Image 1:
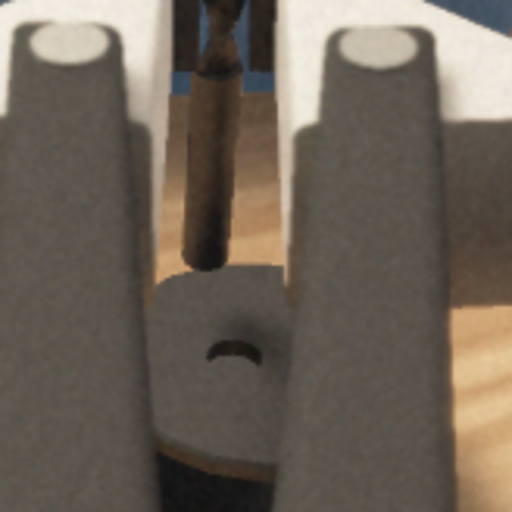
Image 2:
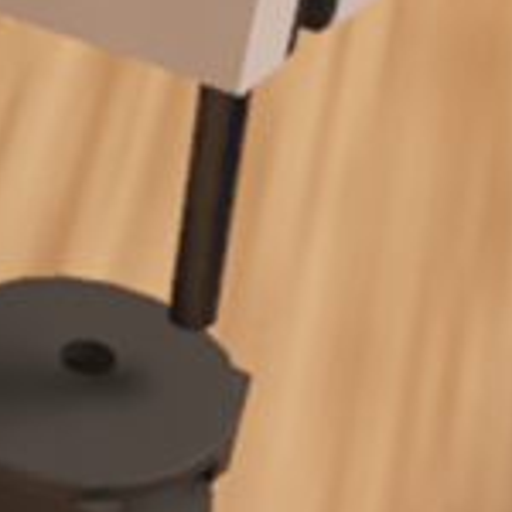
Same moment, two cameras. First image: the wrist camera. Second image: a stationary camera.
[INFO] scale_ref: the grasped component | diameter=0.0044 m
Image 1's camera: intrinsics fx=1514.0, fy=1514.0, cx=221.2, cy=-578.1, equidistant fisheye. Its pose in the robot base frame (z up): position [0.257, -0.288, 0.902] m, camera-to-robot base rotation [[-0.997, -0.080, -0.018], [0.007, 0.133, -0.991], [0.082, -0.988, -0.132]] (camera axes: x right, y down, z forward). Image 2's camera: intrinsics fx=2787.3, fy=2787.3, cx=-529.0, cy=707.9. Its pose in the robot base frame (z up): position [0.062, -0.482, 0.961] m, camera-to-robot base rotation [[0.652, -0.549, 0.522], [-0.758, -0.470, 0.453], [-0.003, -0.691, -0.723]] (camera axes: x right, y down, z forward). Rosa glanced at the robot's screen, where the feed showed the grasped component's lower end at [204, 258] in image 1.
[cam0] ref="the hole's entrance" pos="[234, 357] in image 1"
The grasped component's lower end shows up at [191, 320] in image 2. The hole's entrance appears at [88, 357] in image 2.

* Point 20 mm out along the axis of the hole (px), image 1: [254, 193]
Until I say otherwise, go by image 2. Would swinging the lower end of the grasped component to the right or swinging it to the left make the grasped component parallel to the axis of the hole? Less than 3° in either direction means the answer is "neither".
Left
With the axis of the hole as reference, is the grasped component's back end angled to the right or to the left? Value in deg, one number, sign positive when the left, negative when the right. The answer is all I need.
4
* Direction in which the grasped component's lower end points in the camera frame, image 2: [0.05, 0.75, 0.66]
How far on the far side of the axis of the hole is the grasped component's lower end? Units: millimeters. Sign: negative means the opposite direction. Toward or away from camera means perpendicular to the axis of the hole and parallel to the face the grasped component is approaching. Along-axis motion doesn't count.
-0.1
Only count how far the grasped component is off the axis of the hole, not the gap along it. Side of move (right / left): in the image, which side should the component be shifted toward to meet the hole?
Left
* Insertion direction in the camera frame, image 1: [-0.08, 0.99, 0.13]
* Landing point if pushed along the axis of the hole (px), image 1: [200, 305]
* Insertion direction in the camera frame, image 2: [0.00, 0.69, 0.72]
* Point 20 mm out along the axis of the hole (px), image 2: [125, 172]
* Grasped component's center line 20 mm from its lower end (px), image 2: [221, 118]
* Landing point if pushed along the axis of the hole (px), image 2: [179, 374]
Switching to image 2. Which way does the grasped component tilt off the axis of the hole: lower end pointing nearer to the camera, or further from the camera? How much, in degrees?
Nearer, 4°
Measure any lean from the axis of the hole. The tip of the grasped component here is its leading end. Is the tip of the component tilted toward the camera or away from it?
toward
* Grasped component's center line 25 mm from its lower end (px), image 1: [218, 54]
